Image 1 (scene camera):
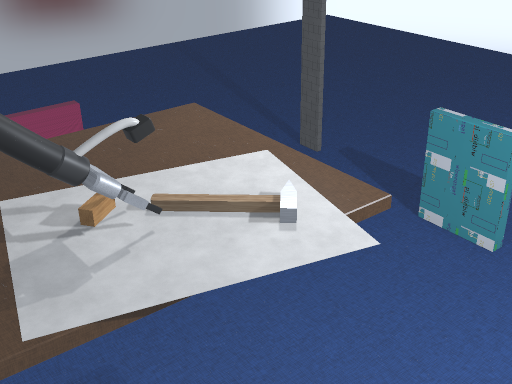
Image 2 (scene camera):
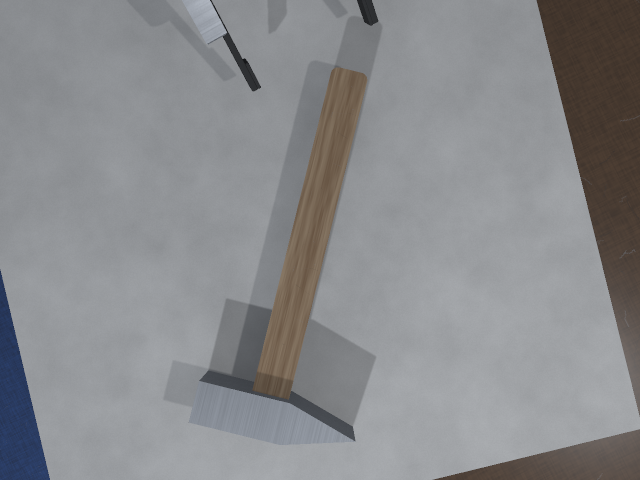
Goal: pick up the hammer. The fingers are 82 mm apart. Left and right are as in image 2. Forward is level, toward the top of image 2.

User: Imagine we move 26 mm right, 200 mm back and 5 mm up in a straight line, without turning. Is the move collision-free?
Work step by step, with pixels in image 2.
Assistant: Path of the gripper's tip: (313, 54) to (352, 358)
Height above the table: 25 mm to 30 mm
Nothing is in the way.
Answer: Yes
